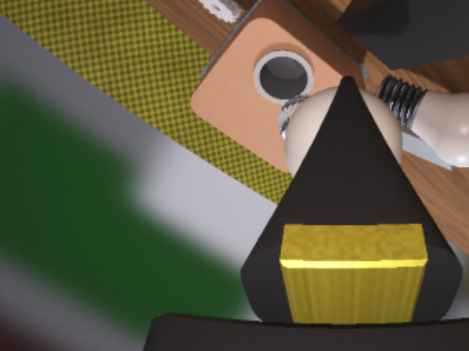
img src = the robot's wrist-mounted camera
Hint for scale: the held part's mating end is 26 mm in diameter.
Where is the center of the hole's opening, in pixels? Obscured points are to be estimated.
(283, 78)
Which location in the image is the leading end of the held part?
(302, 120)
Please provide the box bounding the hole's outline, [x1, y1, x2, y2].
[259, 56, 307, 99]
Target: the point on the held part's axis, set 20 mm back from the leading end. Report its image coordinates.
(315, 128)
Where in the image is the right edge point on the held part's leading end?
(325, 122)
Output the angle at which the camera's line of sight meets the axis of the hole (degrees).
28 degrees
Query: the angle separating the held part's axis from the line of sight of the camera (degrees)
19 degrees
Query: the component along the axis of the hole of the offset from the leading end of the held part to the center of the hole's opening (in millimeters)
38.0 mm
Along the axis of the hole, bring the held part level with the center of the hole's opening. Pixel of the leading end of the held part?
(305, 83)
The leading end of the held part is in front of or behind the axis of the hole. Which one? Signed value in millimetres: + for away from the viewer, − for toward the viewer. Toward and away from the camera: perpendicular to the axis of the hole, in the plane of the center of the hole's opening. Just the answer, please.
1.3
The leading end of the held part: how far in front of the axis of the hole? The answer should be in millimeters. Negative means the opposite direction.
-1.3
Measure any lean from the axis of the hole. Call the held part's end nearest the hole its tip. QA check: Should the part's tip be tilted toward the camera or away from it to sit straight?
The tip should be tilted 26° toward the camera.
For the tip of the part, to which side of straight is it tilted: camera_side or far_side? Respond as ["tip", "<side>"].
["tip", "far_side"]
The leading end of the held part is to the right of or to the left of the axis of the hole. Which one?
right
